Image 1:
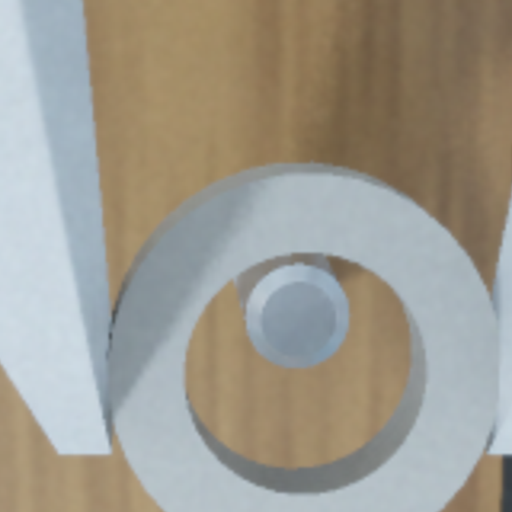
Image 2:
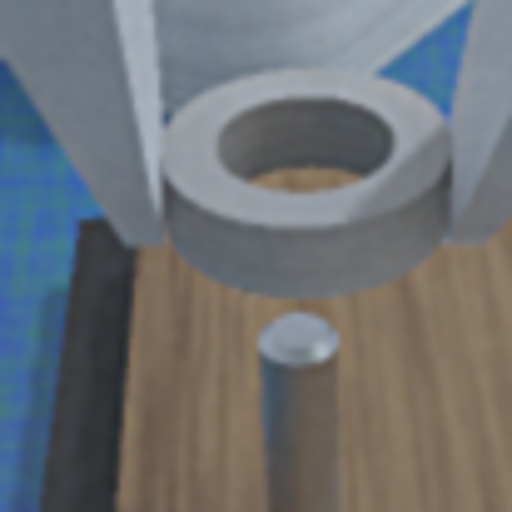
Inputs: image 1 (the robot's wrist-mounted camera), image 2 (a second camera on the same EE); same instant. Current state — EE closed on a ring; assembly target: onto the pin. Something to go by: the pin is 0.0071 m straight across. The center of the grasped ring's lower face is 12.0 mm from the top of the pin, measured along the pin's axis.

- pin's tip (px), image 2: (297, 331)
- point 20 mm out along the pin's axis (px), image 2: (291, 130)
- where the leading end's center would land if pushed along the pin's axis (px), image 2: (310, 332)
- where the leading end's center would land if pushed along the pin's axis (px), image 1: (282, 316)
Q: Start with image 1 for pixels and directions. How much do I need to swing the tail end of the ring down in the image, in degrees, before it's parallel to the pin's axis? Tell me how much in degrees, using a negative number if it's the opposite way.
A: 2
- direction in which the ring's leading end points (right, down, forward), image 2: [0.05, 0.74, 0.67]
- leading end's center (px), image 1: (296, 354)
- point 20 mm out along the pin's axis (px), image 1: (324, 386)
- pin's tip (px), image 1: (298, 319)
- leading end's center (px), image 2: (307, 215)
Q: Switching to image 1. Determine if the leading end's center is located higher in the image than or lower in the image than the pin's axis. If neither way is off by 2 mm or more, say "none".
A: none
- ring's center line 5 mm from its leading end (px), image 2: (305, 164)
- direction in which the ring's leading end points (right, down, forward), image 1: [-0.05, -0.33, 0.94]
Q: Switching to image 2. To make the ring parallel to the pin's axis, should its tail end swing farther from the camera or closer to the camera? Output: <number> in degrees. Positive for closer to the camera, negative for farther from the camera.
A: -2
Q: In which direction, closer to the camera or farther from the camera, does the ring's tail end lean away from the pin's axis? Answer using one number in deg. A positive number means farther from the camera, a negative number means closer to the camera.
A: -2
